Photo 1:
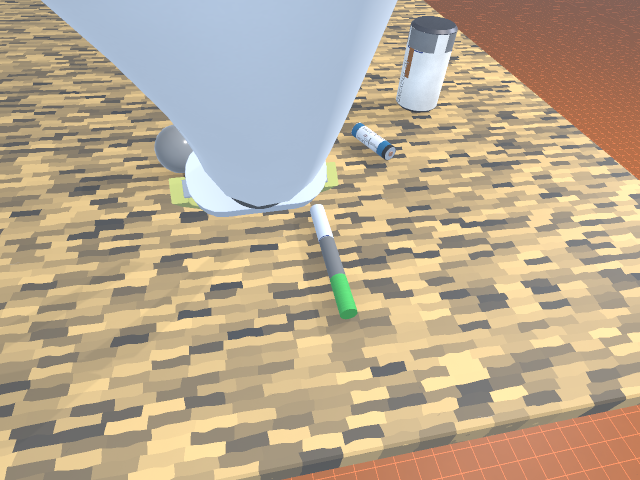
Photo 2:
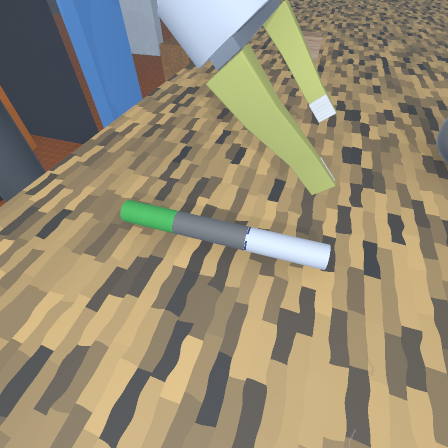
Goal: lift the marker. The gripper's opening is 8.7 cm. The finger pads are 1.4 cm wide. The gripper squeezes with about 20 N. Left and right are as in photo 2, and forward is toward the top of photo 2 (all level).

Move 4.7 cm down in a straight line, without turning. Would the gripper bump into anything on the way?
Yes.
